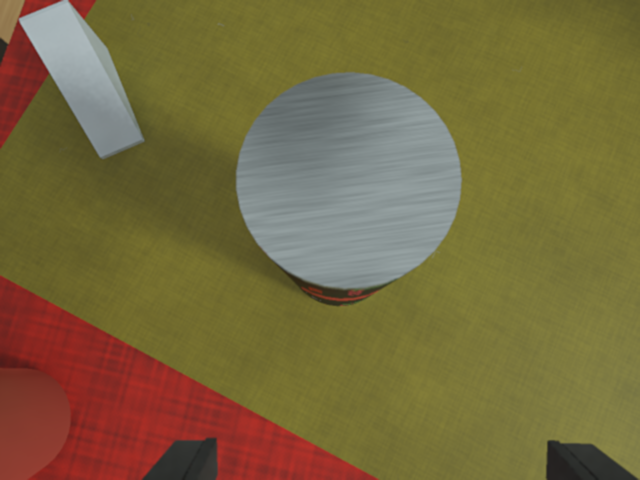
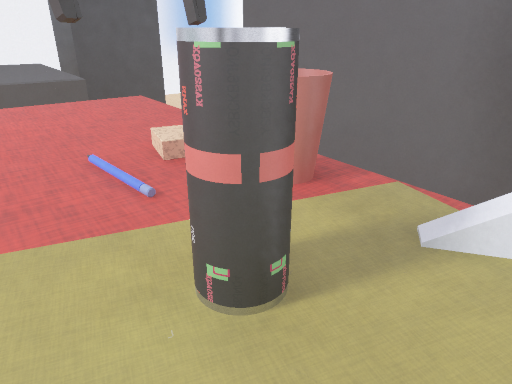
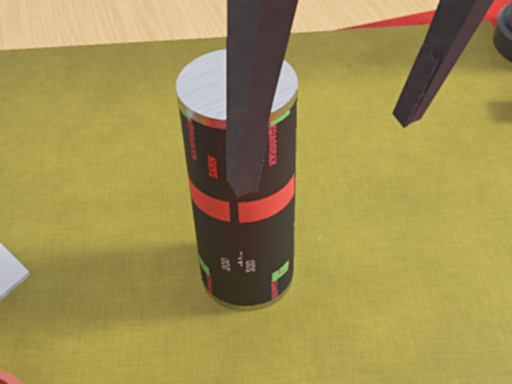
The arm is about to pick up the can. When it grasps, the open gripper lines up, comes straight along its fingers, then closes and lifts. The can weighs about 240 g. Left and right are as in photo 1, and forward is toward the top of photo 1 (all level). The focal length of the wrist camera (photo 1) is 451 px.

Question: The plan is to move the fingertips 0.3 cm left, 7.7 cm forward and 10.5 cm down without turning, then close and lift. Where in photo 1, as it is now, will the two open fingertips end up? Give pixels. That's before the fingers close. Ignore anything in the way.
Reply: [273, 212] and [418, 212]

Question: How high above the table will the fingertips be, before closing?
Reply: 3.2 cm

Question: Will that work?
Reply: Yes
